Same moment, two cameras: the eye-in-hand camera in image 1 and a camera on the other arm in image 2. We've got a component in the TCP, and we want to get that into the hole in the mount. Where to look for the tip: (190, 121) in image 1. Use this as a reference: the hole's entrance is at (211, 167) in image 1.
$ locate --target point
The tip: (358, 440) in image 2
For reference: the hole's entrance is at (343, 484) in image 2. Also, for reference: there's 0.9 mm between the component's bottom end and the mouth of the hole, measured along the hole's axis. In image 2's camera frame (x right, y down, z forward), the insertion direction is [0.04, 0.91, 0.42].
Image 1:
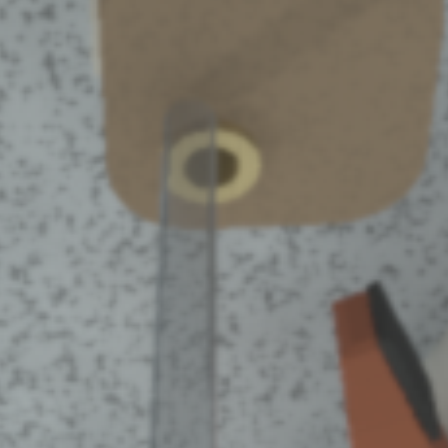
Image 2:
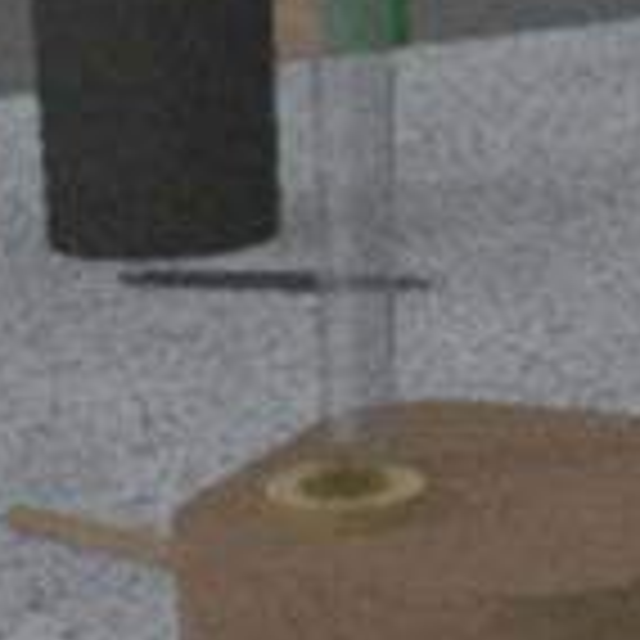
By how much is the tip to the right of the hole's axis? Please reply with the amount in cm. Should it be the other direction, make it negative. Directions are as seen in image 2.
0.15

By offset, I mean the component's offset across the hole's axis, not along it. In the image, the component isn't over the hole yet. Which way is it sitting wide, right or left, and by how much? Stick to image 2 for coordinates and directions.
Right, 1.5 mm

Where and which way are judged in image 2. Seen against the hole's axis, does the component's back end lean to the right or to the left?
Right

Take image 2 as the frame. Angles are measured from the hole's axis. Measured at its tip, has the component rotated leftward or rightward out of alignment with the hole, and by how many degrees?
Leftward, 2°

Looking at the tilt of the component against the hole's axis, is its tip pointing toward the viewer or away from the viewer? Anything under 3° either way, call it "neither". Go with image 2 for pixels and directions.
Toward

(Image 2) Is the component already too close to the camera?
No
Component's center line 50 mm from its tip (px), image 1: (184, 339)
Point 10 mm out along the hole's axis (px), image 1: (216, 219)
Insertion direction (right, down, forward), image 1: [-0.07, -0.76, 0.64]
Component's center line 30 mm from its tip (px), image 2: (353, 83)
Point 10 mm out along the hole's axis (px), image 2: (338, 366)
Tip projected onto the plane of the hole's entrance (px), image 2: (359, 449)
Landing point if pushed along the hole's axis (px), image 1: (189, 117)

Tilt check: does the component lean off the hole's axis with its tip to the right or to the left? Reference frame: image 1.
Right

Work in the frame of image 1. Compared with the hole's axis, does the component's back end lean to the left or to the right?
Left

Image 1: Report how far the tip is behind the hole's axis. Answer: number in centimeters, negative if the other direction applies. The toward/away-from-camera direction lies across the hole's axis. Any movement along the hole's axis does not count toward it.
-0.93

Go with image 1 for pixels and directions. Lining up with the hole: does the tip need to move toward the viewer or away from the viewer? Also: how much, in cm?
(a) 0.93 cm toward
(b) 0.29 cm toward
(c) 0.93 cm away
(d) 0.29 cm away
c
